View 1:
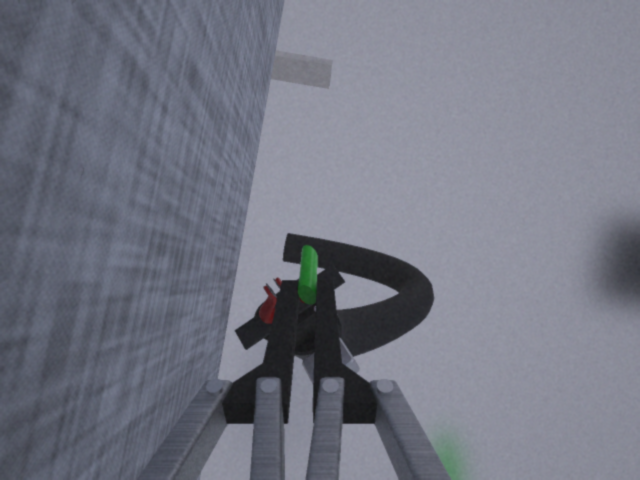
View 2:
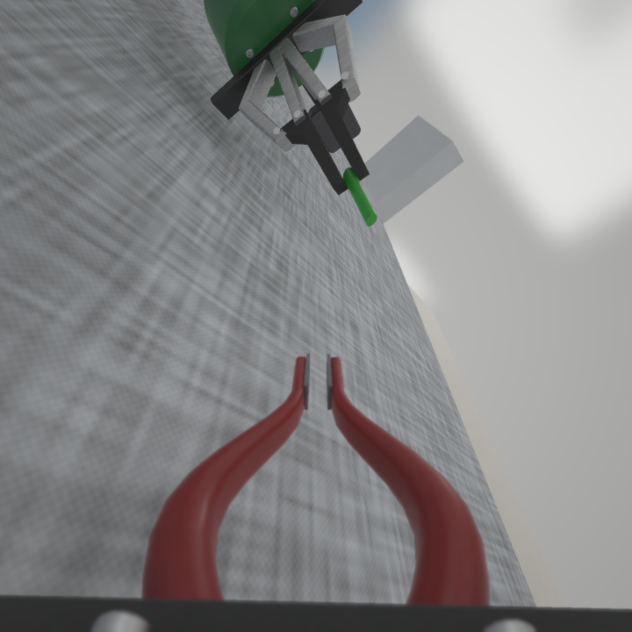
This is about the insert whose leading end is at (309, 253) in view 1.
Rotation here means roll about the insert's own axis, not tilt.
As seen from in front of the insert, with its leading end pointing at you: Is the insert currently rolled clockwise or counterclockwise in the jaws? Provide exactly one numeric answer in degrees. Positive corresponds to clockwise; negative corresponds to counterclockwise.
30
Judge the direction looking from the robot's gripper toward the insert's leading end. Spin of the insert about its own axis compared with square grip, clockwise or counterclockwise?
counterclockwise
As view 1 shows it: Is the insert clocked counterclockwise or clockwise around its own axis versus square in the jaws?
counterclockwise
